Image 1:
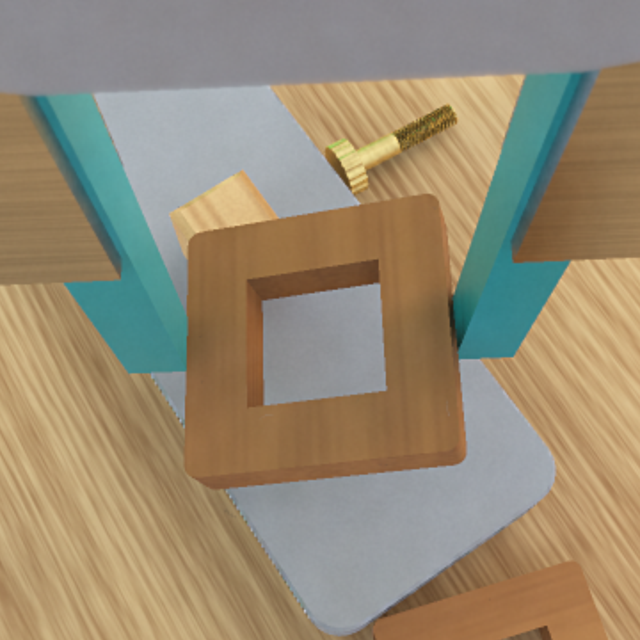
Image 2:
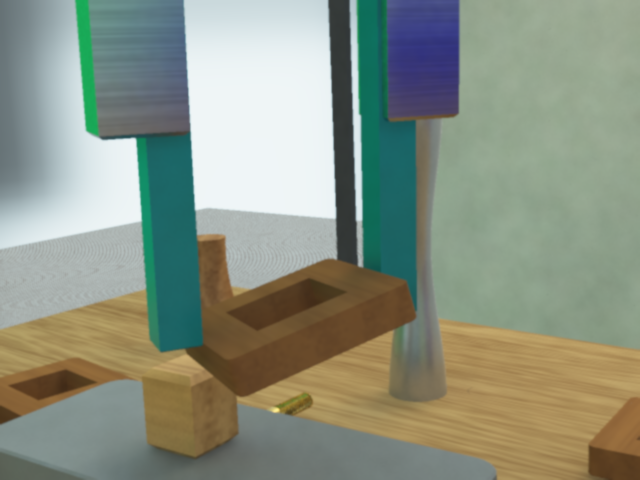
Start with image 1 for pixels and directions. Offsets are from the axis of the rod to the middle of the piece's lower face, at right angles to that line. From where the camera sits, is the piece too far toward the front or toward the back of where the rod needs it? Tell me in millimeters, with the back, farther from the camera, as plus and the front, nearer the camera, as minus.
-37.7 mm
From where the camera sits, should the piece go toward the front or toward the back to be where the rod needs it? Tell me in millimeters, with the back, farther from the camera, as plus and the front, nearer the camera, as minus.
+37.7 mm
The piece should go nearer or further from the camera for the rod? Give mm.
Further, 37.7 mm.
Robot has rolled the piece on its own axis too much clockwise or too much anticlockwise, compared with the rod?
clockwise
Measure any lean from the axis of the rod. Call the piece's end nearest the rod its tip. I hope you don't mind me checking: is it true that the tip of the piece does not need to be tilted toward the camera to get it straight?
Yes
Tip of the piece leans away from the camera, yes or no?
No
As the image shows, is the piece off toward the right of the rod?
Yes
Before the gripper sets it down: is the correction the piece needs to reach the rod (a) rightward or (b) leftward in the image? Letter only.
b
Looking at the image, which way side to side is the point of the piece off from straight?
Right
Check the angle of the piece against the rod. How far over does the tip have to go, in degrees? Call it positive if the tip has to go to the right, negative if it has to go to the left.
-14°
